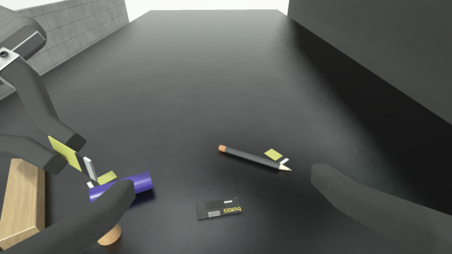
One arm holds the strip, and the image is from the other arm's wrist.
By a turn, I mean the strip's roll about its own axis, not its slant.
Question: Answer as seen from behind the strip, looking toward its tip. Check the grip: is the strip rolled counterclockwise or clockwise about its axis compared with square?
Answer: counterclockwise
